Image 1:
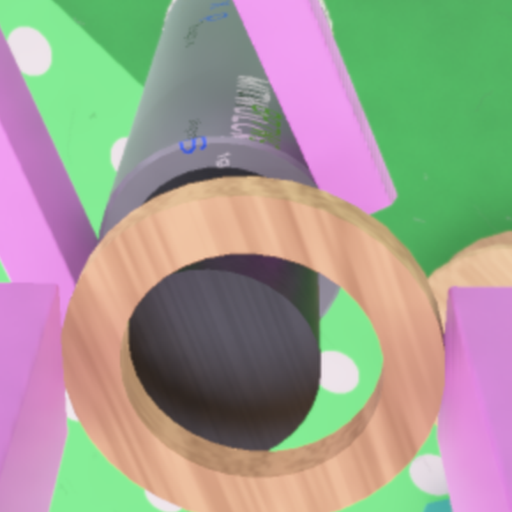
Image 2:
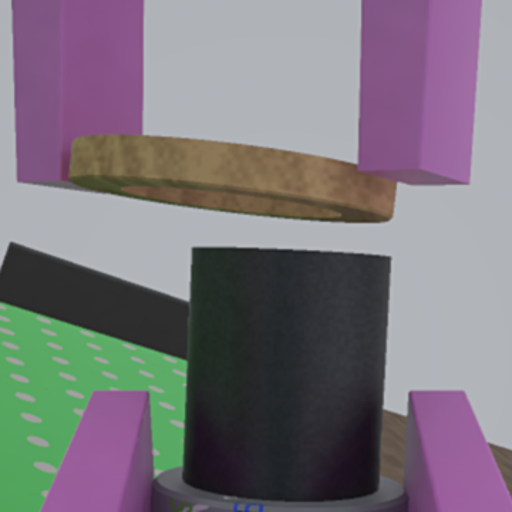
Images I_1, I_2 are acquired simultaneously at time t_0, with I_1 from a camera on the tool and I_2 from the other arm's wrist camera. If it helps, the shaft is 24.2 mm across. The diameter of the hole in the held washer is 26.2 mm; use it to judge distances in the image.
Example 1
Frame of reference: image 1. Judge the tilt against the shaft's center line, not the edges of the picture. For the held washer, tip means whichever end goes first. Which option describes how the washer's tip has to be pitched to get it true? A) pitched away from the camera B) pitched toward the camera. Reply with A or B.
A
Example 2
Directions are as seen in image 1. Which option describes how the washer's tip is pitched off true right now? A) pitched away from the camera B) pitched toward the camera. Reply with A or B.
B
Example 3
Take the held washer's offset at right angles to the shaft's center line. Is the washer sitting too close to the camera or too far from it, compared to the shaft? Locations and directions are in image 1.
Too close
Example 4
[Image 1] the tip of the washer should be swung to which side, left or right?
left
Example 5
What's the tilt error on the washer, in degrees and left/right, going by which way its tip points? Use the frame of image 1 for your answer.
3° right
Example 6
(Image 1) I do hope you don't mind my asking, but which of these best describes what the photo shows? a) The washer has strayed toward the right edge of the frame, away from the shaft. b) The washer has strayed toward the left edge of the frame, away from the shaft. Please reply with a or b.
a
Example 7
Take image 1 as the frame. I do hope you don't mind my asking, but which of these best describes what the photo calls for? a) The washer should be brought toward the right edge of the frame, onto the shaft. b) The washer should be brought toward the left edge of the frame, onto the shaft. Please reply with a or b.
b
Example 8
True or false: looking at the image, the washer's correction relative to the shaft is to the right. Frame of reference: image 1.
False
